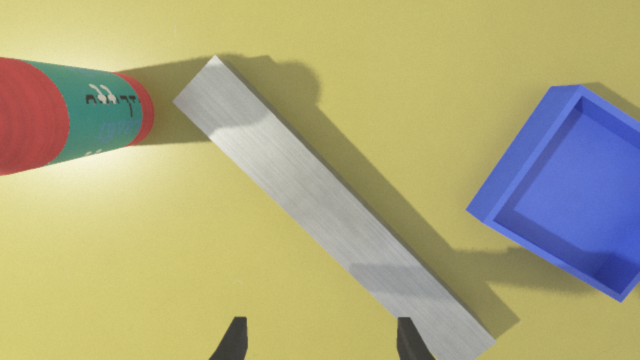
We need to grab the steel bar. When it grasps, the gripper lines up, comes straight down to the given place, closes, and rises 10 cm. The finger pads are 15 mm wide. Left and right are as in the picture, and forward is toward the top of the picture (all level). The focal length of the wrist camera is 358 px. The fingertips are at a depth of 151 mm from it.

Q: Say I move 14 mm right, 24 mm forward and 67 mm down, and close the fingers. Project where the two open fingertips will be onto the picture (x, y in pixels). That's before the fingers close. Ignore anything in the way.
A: (291, 225) and (398, 225)

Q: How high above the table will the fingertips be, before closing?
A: 17 mm

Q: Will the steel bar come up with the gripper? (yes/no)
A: no

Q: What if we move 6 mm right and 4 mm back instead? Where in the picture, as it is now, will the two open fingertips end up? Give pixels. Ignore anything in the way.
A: (261, 340) and (409, 340)

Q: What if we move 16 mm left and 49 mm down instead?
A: (237, 276) and (350, 276)

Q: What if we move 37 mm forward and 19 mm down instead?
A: (252, 232) and (392, 232)

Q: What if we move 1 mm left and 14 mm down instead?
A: (252, 313) and (389, 313)

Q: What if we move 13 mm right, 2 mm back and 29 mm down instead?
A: (286, 299) and (411, 300)
